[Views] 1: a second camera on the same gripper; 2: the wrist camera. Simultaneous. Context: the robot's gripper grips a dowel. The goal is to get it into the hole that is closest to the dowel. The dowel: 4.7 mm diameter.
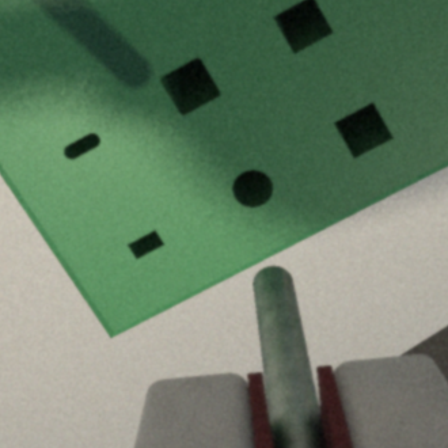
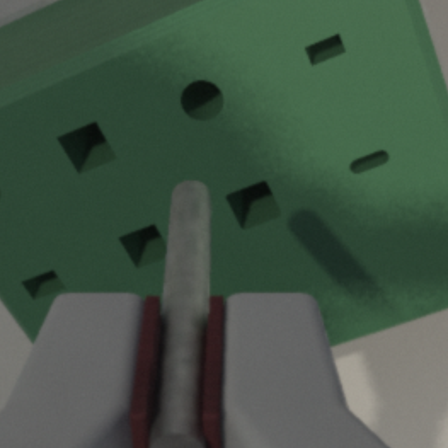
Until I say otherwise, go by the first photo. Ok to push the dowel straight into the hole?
Yes. It's lined up and straight, so push it straight in.
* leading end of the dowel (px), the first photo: [273, 283]
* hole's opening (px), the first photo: [252, 188]
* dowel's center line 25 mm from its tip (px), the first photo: [298, 438]
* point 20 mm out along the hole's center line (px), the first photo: [265, 261]
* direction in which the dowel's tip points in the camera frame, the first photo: [0.03, -0.24, 0.97]
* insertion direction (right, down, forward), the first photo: [0.02, -0.24, 0.97]
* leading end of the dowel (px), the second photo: [191, 198]
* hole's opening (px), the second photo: [202, 100]
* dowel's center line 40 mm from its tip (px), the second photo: [177, 438]
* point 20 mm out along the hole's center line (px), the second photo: [196, 174]
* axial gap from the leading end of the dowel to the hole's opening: 25.2 mm
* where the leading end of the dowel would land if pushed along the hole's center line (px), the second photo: [199, 101]
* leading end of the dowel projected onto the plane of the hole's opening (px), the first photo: [255, 187]
